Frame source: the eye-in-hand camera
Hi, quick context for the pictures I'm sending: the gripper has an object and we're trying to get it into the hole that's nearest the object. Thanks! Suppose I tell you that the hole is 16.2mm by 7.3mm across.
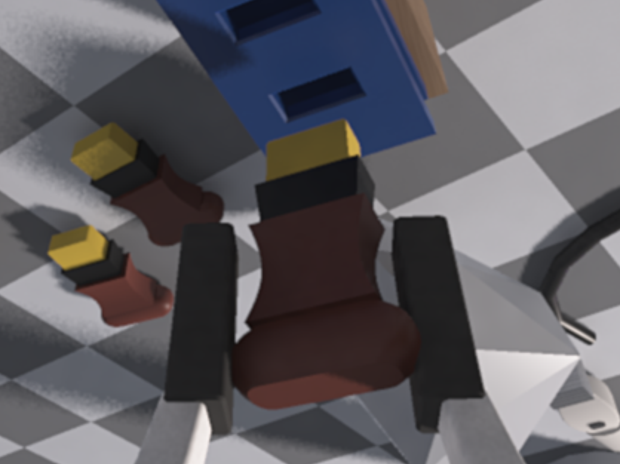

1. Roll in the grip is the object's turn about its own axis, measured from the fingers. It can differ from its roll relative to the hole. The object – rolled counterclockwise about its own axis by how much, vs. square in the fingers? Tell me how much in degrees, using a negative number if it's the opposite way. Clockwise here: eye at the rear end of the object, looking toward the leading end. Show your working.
Across its leading end, its midline runs from [275, 152] to [350, 129]
Square in the fingers, that would run from [272, 142] to [352, 139]
So it's rolled about 21° counterclockwise
=> 21

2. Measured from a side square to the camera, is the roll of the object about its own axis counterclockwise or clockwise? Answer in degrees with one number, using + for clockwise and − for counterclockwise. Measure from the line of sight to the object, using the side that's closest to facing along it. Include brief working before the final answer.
Across its leading end, its midline runs from [275, 152] to [350, 129]
Square to the camera, that would run from [272, 143] to [352, 139]
So it's rolled about 21° counterclockwise
=> -21

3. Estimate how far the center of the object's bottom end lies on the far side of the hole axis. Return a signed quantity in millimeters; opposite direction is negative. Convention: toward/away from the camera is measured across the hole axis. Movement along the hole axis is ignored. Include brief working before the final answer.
Leading end at [312, 141], hole at [317, 95]
Gap along the axis ≈ 11.2 mm
Pushed straight in, it lands at [310, 100]
Its miss has a component of 4.6 px to the far side
Scale that way ≈ 3.77 px/mm
Offset = 4.6 / 3.77 = 1.2 mm
=> 1.2

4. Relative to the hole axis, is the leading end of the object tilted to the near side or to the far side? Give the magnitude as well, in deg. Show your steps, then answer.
Leading end at [312, 141]
30 mm back along its center line: [318, 279]
If it were straight, that would be at [319, 279]
The difference has a component of 0.2 px to the far side
At about 3.77 px/mm, that's 0.2 / 3.77 = 0.1 mm
Its rear end leans asin(0.1 / 30) = 0° that way
=> 0°

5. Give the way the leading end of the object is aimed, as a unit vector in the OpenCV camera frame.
[0.04, -0.65, 0.76]

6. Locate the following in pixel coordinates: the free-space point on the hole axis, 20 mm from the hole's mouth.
[322, 171]

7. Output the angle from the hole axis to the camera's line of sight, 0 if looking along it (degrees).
42
